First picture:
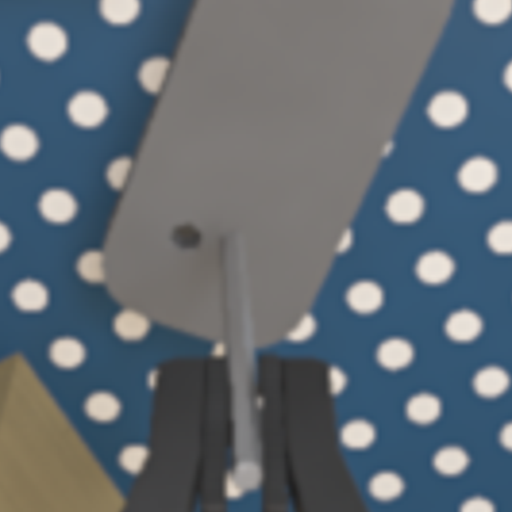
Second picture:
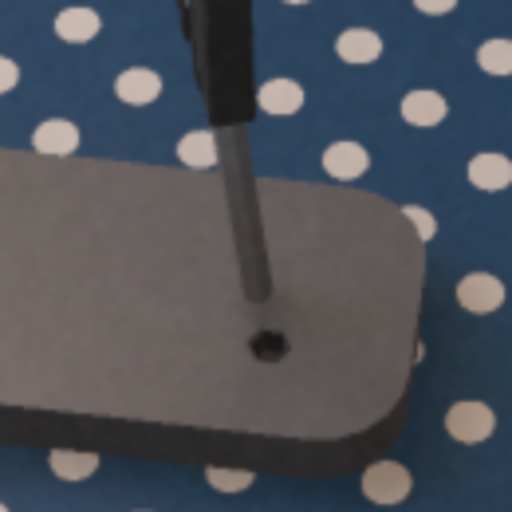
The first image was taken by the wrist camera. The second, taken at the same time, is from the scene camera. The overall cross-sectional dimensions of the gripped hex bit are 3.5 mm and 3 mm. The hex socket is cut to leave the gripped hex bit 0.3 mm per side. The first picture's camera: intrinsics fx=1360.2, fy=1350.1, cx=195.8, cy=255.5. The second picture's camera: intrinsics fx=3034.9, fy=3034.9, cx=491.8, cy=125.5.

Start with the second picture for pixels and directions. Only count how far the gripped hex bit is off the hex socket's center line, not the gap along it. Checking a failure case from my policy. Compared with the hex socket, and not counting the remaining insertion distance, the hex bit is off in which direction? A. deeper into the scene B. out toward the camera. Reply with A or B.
A
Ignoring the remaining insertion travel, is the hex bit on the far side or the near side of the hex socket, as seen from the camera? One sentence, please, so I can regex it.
It is on the far side.
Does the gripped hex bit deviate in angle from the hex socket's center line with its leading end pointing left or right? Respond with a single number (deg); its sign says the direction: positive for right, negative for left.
4
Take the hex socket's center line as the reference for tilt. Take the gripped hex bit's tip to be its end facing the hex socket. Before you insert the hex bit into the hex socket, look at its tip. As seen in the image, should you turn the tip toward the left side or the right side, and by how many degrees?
The left side, 4 degrees
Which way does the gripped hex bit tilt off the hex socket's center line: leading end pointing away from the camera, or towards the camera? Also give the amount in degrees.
1 degree towards
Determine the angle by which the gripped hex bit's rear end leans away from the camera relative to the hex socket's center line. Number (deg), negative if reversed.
1
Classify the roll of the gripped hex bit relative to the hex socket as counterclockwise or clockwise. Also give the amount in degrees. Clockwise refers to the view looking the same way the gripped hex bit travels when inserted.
Hard to tell from this view: probably between 13 degrees clockwise and 19 degrees counterclockwise. A closer look or another angle would help.
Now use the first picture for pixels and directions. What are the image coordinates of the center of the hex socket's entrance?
[186, 238]
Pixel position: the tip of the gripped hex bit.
[231, 239]
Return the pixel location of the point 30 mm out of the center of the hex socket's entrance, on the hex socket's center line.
[178, 351]
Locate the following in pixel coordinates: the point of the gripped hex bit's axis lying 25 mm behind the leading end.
[236, 319]
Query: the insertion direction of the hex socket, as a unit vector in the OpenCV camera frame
[0.02, -0.46, 0.89]
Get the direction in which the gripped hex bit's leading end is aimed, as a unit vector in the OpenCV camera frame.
[0.00, -0.40, 0.92]
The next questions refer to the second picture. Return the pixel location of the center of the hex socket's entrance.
[271, 345]
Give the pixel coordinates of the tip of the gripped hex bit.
[257, 291]
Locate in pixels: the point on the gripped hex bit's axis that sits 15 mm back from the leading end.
[242, 204]
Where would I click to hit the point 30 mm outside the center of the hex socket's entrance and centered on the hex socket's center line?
[264, 169]
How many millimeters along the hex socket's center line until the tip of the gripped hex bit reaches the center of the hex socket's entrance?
0.5 mm
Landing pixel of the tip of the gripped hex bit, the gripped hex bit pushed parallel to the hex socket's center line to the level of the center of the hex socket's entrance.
[257, 293]
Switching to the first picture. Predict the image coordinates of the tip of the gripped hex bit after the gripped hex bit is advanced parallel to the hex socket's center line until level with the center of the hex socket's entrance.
[231, 238]
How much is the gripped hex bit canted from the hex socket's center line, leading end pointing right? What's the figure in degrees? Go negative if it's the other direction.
-1
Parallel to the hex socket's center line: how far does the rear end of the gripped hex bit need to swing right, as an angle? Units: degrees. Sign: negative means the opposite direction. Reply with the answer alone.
-1
